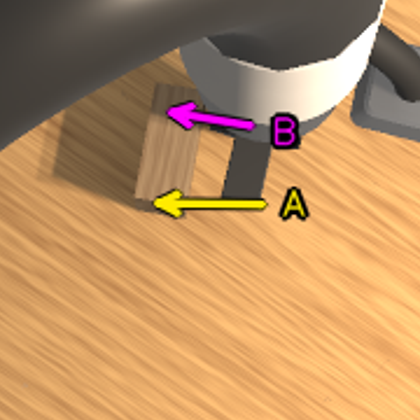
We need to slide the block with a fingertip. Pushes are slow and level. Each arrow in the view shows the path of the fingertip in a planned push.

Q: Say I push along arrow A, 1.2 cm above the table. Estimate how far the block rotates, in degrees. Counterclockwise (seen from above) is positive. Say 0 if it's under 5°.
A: -35
